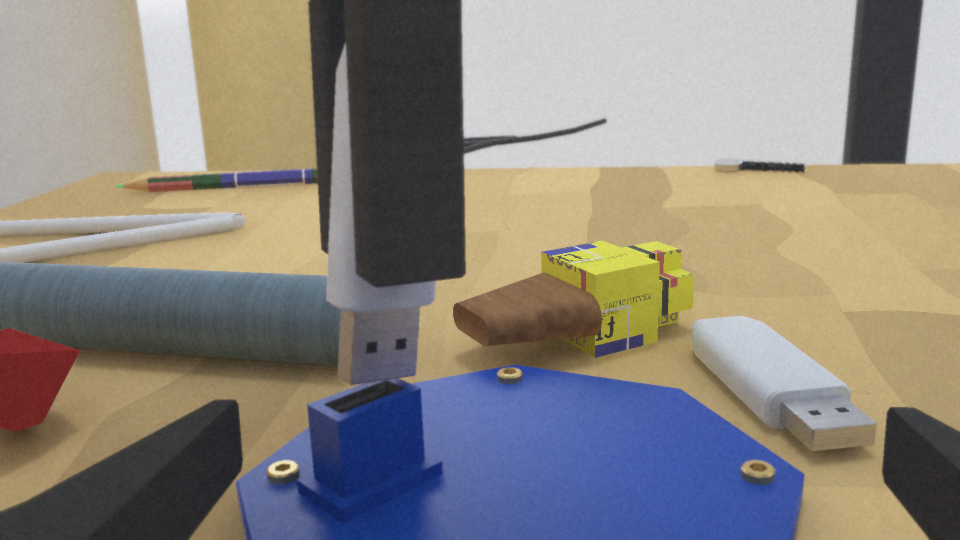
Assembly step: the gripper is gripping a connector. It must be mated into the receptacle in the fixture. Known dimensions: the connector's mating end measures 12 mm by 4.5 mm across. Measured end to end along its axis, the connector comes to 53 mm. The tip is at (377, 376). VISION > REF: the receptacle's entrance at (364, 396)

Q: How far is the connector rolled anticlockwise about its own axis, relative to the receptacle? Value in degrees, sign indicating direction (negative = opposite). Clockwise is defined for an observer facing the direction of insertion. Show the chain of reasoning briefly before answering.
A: Across its tip, its midline runs from (343, 381) to (409, 372)
Matched to the receptacle, that would run from (346, 382) to (406, 370)
So it's rolled about 7° clockwise
=> -7
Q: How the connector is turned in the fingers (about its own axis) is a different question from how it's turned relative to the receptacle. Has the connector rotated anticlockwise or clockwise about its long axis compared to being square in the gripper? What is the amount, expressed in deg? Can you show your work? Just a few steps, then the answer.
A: Across its tip, its midline runs from (343, 381) to (409, 372)
Square in the fingers, that would run from (340, 379) to (412, 374)
So it's rolled about 12° anticlockwise
=> Anticlockwise, 12 degrees
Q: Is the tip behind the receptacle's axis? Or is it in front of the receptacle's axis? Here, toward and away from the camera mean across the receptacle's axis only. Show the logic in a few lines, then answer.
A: Tip at (377, 376), receptacle at (364, 396)
Gap along the axis ≈ 1.9 mm
Pushed straight in, it lands at (378, 387)
Its miss has a component of 7.1 px away from the viewer
Scale that way ≈ 2.63 px/mm
Offset = 7.1 / 2.63 = 2.7 mm
=> Behind
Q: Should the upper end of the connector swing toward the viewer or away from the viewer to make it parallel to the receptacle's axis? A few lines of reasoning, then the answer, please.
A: If it were straight, the connector would be seen about 67° from end-on
It's seen about 72° from end-on
Its upper end leans 72 - 67 = 5° away from the viewer, so its tip points toward the viewer
=> Toward
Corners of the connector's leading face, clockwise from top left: (336, 377), (401, 368), (416, 376), (350, 385)
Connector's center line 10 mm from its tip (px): (380, 315)
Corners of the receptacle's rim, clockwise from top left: (322, 404), (386, 379), (405, 388), (340, 413)
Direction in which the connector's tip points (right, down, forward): [-0.07, 0.98, 0.18]
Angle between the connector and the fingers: 5 degrees
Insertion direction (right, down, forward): [0.03, 0.96, 0.29]
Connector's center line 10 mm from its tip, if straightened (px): (372, 317)
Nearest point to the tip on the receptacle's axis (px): (363, 384)
